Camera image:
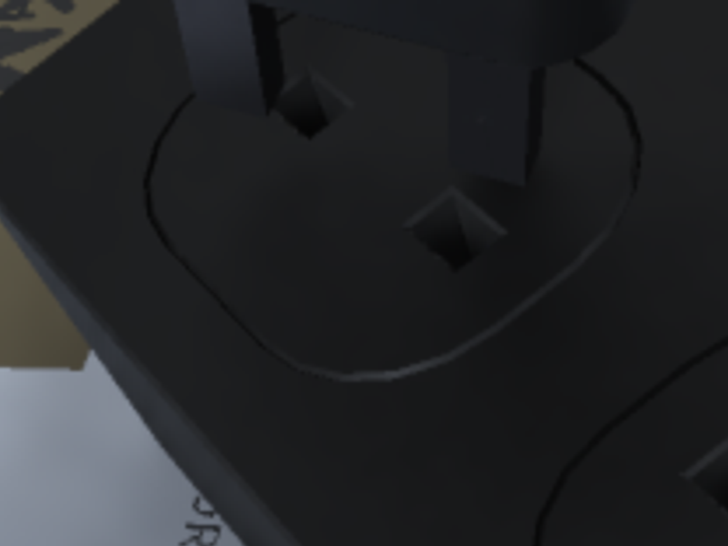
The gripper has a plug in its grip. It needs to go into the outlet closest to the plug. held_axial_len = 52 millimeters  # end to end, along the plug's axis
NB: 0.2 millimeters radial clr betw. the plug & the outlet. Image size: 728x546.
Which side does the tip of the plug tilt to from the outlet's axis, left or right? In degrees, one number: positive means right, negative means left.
-12
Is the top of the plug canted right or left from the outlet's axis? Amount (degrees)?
Right, 12°
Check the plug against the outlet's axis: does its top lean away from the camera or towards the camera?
Towards
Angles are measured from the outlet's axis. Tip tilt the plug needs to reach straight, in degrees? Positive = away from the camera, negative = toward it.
-6°
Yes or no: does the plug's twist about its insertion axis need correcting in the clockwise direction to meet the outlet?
Yes
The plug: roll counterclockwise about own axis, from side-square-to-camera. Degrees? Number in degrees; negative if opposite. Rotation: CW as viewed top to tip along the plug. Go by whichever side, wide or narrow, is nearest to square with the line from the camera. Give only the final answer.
-25
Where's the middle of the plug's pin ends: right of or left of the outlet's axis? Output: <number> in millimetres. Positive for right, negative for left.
0
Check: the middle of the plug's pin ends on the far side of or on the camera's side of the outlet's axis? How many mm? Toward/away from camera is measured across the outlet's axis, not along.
0 mm
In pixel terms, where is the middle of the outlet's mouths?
(377, 163)
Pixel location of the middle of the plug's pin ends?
(366, 129)
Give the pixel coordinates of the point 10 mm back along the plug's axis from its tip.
(356, 17)
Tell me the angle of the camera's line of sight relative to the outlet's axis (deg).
51°
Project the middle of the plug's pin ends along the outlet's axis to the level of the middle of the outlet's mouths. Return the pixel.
(378, 162)
